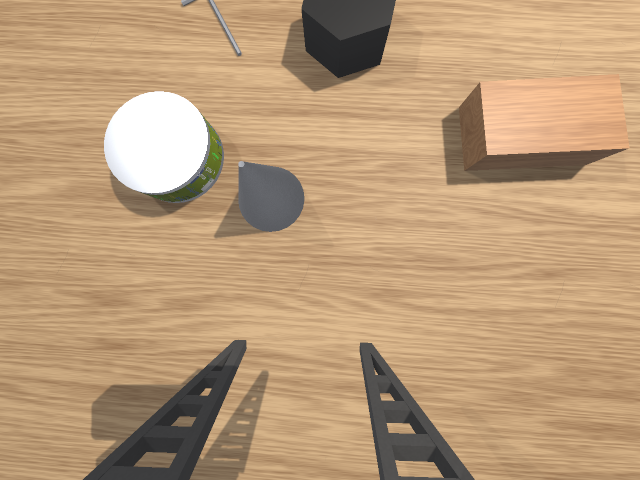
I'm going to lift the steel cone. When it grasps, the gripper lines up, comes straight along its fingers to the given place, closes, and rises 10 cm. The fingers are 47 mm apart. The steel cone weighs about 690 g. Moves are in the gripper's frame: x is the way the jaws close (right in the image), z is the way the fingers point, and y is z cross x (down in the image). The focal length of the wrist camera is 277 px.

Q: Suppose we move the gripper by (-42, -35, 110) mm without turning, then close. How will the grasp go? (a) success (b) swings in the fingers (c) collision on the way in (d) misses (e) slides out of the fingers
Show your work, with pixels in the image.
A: Open fingertips: (230, 215) and (291, 216)
Their height above the table: 37 mm
Way in: clear.
Between the pads: nothing. They close 3 mm to the side of it.
Answer: d

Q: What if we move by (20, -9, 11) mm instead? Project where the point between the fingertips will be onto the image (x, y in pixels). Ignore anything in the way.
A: (349, 313)

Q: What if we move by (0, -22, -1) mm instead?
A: (301, 297)

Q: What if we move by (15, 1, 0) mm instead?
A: (340, 347)

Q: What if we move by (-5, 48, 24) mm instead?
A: (299, 393)

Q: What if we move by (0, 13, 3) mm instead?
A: (303, 368)

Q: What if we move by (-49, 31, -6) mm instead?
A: (188, 414)

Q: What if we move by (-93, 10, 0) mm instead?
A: (89, 360)

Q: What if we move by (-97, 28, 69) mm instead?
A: (173, 314)
